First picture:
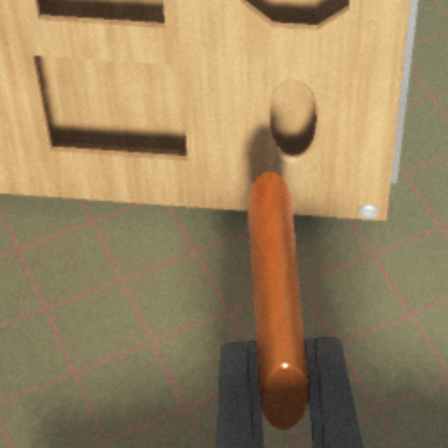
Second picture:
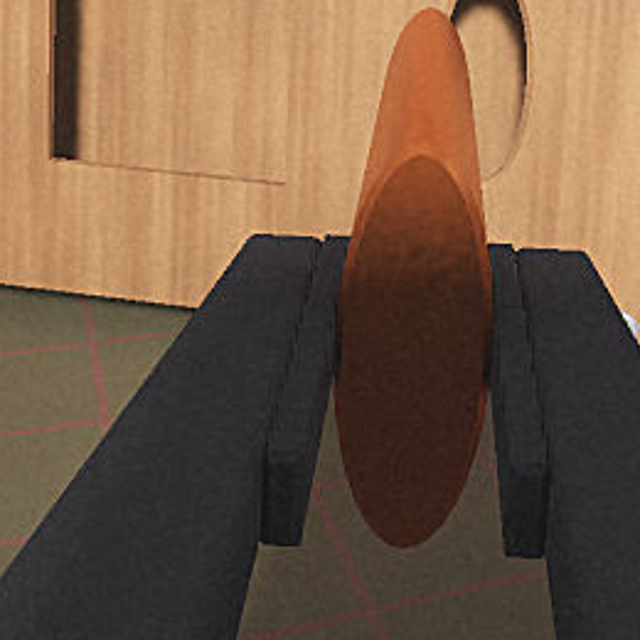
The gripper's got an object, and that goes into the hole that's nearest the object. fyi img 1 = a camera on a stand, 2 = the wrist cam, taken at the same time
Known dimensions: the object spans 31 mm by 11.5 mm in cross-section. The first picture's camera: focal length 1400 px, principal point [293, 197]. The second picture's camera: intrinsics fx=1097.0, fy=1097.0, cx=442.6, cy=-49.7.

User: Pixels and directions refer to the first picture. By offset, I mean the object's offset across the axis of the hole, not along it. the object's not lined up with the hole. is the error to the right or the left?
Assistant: to the left

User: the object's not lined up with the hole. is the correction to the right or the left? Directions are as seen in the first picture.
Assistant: to the right

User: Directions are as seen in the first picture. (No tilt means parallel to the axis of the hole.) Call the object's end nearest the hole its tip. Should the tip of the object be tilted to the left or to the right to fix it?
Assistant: The tip should be tilted to the right.

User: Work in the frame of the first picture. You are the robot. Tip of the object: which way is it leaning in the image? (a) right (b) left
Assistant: b

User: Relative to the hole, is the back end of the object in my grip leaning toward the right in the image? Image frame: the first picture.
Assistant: Yes
